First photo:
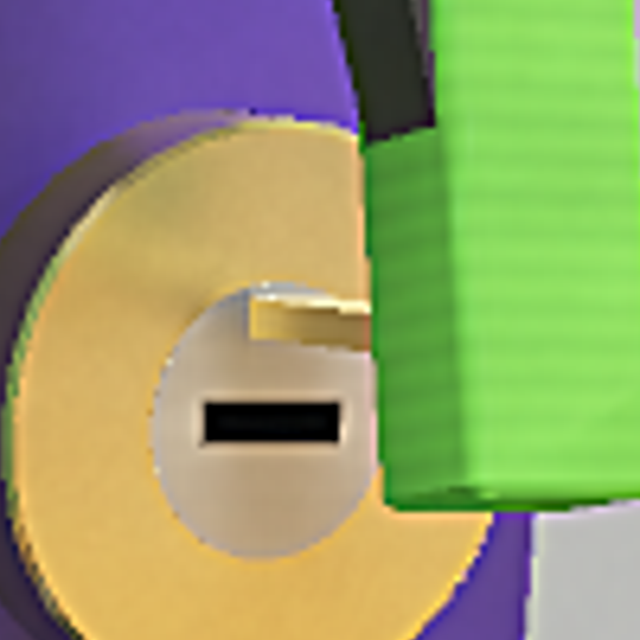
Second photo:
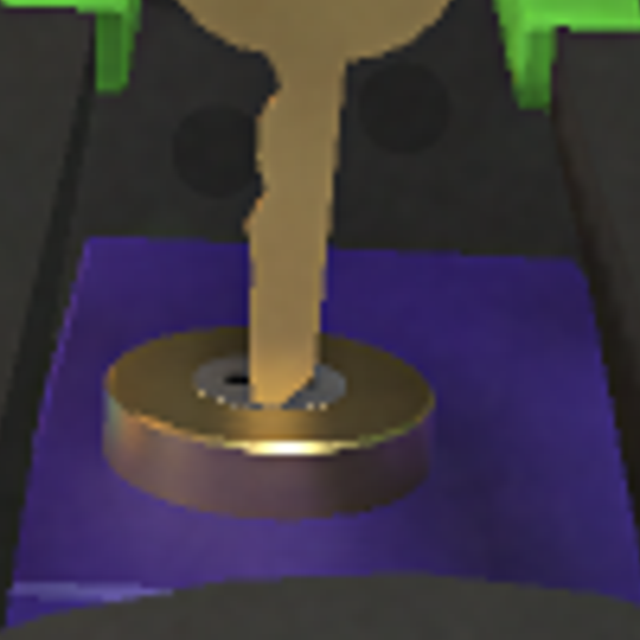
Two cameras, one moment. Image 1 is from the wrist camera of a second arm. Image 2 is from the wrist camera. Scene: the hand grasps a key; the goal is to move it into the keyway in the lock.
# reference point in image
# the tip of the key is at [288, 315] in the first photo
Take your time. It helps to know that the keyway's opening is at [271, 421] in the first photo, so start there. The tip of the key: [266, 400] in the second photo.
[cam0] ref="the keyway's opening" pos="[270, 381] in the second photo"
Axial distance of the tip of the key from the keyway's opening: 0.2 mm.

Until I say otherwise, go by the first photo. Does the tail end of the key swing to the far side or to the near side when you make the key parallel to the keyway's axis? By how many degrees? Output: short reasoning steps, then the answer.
Leading end at [288, 315]
10 mm back along its center line: [393, 328]
If it were straight, that would be at [401, 338]
The difference has a component of 9.1 px to the near side
At about 17.53 px/mm, that's 9.1 / 17.53 = 0.5 mm
Its tail end leans asin(0.5 / 10) = 3° that way, so its leading end points to the far side
Answer: Far side, 3°
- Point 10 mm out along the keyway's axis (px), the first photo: [383, 448]
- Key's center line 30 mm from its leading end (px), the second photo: [299, 65]
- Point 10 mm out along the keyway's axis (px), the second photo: [276, 271]
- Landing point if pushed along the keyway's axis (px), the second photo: [266, 403]
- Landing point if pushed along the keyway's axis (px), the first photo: [285, 314]

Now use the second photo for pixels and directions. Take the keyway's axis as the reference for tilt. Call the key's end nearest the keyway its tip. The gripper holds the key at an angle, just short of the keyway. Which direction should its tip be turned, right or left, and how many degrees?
Right, 3 degrees

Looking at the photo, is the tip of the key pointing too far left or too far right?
It's pointing too far left.
